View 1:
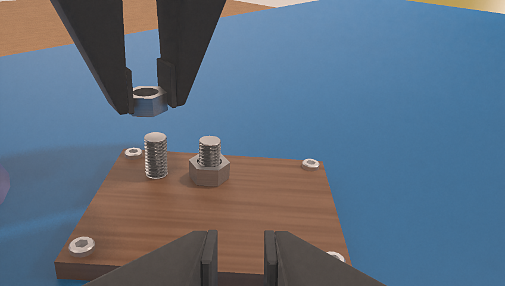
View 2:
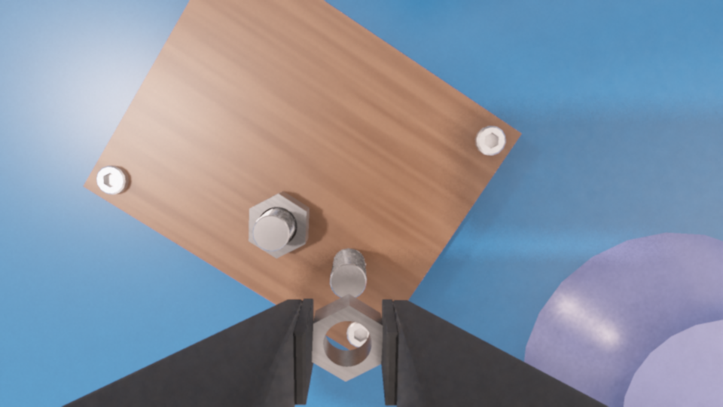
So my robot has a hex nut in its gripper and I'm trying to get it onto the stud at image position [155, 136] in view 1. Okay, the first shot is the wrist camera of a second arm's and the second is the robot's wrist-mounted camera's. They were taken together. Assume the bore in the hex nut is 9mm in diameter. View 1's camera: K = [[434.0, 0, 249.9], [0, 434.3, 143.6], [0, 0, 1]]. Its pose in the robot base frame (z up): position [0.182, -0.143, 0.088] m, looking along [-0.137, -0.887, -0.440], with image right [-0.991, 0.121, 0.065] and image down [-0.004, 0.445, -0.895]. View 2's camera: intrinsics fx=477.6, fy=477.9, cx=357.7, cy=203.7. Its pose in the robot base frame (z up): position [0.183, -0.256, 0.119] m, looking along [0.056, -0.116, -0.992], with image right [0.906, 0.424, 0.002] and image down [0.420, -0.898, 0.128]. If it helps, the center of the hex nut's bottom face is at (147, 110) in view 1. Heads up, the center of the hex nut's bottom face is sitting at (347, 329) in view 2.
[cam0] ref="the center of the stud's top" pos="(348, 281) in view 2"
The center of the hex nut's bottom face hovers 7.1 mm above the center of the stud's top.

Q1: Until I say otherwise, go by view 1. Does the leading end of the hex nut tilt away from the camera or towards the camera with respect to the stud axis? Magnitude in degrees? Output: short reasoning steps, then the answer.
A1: Leading end at (147, 110)
10 mm back along its center line: (144, 83)
If it were straight, that would be at (146, 83)
The difference has a component of 0.1 px away from the camera
At about 0.93 px/mm, that's 0.1 / 0.93 = 0.1 mm
Its rear end leans asin(0.1 / 10) = 1° that way, so its leading end points towards the camera
=> Towards, 1°
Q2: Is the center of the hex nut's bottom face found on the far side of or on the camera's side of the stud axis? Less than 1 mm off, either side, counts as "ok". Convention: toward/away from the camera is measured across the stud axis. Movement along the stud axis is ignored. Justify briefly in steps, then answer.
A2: View 1: leading end at (147, 110), stud at (155, 136)
View 2: leading end at (347, 329), stud at (348, 281)
Let g be the gap along the axis, d the offset away from view 1's camera, and s the offset to the right in view 1
s ≈ -2.4 mm
In view 1 it looks 9.4 mm out along the axis: 0.9 g + 0.43 d = 9.4
In view 2 it looks 9.2 mm out along the axis: 0.29 g + 0.92 d - 0.26 s = 9.2
Solving: g = 7.1 mm, d = 7.1 mm
=> Far side
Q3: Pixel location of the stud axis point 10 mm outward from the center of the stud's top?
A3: (154, 109)
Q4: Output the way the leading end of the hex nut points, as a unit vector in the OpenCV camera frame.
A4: [-0.03, 0.90, 0.44]
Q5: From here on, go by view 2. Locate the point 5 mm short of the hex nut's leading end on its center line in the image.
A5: (347, 339)
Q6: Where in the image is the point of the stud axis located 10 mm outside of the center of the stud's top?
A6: (347, 297)
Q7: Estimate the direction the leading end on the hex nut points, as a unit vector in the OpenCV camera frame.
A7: [-0.03, -0.15, 0.99]
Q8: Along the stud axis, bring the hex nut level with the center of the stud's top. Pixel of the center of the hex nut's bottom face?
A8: (347, 316)
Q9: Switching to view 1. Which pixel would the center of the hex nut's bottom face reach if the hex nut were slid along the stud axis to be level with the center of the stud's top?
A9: (147, 128)
